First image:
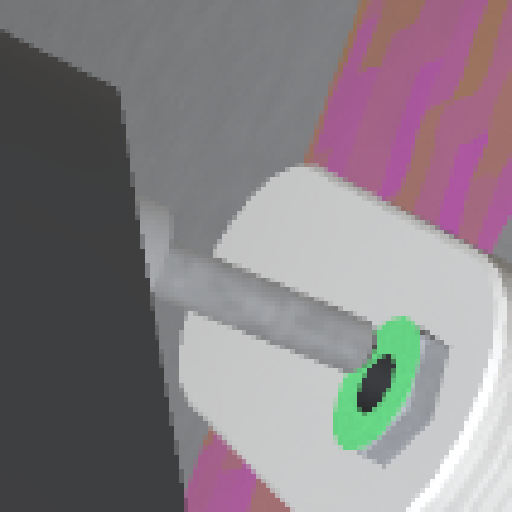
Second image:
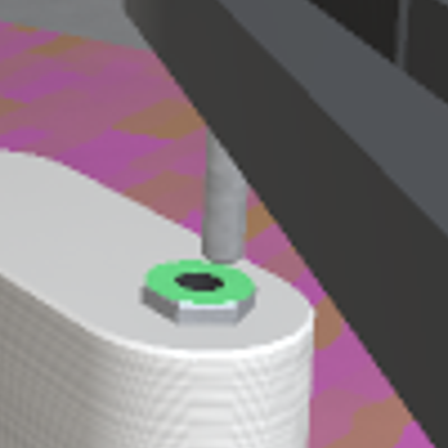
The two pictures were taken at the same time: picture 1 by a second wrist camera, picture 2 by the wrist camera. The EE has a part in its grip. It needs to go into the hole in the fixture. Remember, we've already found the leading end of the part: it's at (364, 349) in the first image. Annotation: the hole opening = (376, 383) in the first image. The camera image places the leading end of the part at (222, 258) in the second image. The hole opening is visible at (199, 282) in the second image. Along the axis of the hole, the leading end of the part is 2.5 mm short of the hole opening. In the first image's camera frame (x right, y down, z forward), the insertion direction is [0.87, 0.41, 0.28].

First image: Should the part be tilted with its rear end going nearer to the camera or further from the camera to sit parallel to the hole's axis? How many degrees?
further, 4.1°
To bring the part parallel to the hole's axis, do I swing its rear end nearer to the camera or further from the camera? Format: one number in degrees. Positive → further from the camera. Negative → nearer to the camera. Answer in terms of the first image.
4.1
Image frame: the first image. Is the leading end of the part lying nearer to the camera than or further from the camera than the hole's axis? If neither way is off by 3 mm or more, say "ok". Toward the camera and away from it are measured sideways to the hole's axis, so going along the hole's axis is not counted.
ok
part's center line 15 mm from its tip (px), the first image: (179, 274)
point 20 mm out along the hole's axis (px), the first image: (131, 265)
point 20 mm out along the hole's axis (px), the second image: (207, 85)
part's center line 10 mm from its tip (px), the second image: (227, 164)
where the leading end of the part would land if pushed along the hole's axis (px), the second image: (221, 281)
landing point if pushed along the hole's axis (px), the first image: (393, 363)
